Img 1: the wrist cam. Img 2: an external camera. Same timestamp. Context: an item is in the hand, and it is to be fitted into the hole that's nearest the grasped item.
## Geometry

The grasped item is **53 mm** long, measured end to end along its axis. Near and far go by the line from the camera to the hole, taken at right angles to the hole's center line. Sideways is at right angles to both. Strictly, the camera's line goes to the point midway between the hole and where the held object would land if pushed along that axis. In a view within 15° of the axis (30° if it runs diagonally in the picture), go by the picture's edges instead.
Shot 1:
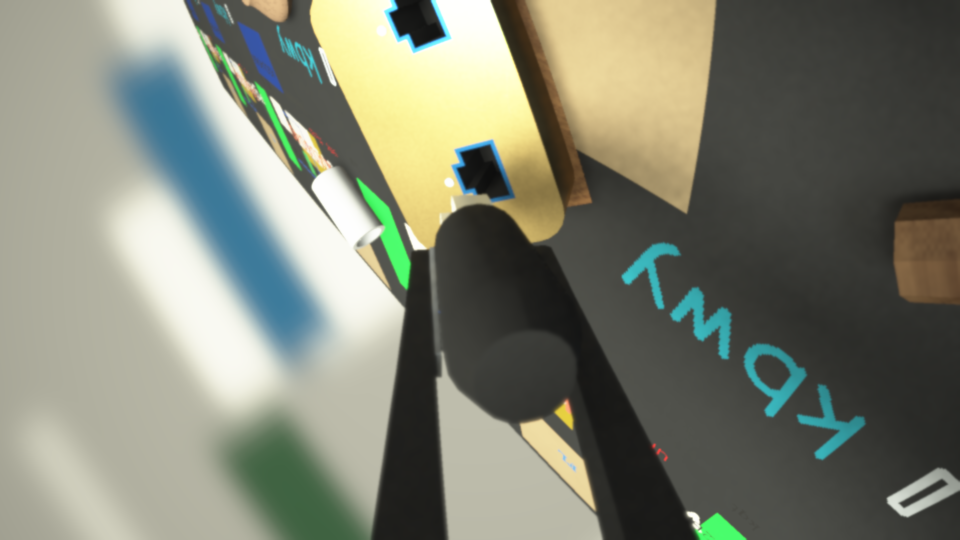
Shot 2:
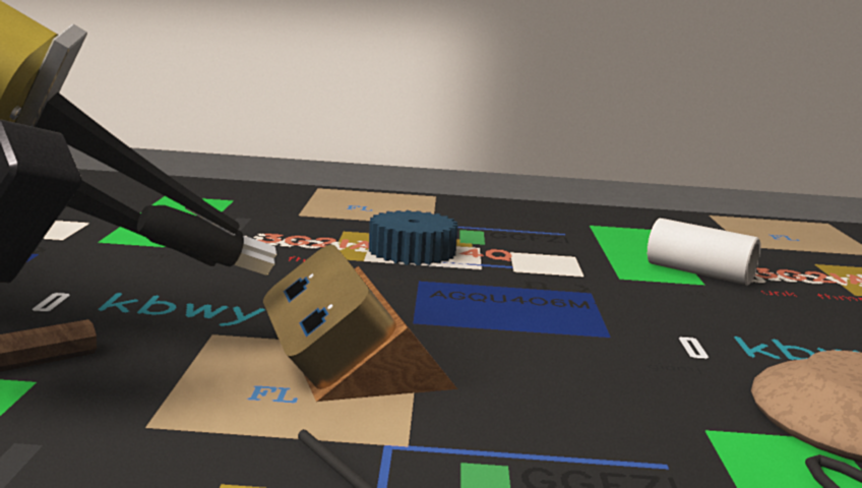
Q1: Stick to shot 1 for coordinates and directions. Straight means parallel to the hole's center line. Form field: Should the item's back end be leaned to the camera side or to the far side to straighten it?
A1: The back end should be leaned 27° to the far side.
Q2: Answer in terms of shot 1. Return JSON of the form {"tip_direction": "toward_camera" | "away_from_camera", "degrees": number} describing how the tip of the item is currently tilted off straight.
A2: {"tip_direction": "away_from_camera", "degrees": 27}
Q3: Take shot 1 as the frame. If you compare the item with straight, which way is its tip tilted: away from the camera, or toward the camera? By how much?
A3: Away from the camera, 27 degrees
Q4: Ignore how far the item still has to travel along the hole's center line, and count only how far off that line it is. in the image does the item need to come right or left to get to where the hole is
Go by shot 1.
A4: left
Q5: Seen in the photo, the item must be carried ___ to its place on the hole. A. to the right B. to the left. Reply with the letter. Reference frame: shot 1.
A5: B
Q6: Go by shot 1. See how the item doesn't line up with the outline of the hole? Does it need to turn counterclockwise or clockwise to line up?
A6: counterclockwise
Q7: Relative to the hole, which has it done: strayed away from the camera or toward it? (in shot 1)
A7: away
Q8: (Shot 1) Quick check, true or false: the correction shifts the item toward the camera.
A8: True
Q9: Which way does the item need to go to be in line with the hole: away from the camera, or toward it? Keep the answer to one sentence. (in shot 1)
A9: It needs to go toward the camera.
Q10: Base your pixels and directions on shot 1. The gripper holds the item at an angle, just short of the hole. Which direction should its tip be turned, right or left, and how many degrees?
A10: Right, 12 degrees
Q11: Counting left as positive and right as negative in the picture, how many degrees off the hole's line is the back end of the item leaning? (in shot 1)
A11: -12°
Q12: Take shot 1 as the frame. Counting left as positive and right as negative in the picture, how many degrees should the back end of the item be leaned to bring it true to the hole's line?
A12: 12°
